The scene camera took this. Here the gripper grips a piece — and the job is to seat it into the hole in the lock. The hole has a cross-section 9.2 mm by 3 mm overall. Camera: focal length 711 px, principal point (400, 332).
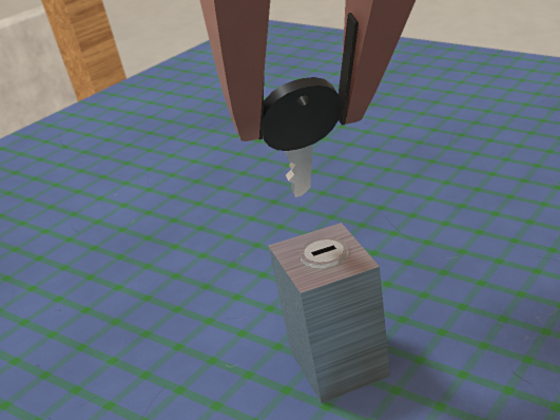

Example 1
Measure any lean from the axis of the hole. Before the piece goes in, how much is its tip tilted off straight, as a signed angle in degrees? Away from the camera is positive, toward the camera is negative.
+25°
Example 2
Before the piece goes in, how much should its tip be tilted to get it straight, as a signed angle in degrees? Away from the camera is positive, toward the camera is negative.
-25°
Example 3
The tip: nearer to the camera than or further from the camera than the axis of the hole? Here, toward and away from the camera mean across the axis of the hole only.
Further
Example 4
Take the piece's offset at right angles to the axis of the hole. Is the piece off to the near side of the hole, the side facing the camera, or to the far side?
far
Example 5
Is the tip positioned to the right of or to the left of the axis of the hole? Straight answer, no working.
Left
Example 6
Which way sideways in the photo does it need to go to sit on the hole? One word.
right
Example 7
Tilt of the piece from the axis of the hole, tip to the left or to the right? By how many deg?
Left, 7°
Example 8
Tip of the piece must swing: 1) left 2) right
2
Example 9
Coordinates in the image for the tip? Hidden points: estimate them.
(297, 193)
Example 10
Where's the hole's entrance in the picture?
(323, 250)
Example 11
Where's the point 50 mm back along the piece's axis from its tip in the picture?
(300, 88)
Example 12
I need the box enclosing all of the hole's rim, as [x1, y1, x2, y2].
[310, 245, 336, 256]
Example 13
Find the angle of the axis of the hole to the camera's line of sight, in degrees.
57°
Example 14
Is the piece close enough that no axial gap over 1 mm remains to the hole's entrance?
No
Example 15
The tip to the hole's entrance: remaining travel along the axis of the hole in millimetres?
22.3 mm
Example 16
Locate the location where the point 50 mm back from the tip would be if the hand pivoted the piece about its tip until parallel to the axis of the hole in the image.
(272, 50)
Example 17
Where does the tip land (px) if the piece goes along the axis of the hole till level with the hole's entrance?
(306, 246)
